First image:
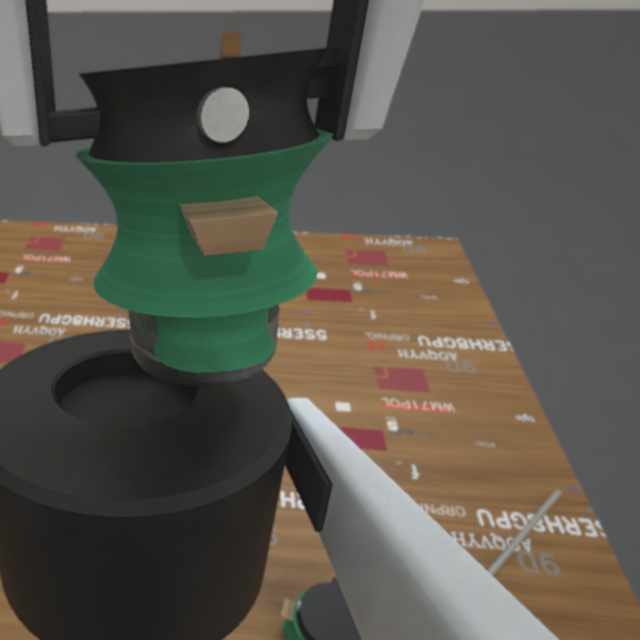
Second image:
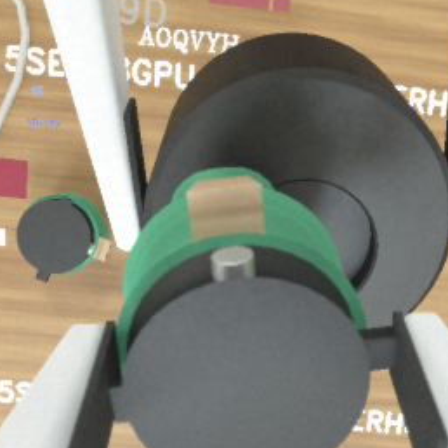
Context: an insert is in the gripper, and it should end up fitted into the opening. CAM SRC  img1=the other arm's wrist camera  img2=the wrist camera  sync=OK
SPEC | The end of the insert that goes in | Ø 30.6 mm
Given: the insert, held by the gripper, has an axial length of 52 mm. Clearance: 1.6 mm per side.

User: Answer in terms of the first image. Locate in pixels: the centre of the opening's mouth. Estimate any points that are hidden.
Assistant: (126, 382)
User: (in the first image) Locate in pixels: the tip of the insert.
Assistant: (203, 350)
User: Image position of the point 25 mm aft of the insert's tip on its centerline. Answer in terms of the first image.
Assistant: (201, 233)
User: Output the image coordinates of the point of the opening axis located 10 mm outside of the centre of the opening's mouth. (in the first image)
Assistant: (124, 344)
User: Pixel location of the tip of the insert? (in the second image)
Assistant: (229, 253)
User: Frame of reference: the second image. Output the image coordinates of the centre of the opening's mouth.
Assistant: (303, 251)
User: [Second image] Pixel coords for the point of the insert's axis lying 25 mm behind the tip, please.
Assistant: (236, 307)
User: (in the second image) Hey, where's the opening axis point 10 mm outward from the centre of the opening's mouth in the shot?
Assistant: (306, 269)
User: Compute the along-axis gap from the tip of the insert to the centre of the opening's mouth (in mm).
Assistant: 10.8
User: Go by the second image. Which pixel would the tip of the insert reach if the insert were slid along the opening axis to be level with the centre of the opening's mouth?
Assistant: (229, 234)
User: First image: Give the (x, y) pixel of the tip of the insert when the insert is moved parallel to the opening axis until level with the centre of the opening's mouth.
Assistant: (200, 393)
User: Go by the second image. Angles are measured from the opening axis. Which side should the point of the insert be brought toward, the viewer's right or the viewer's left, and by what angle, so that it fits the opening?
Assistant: The viewer's right, 4°
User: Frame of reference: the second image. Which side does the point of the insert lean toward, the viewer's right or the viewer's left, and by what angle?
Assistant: The viewer's left, 4°
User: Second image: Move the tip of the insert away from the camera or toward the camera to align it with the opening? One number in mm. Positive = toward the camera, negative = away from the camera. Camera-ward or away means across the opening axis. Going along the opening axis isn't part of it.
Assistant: -5.7
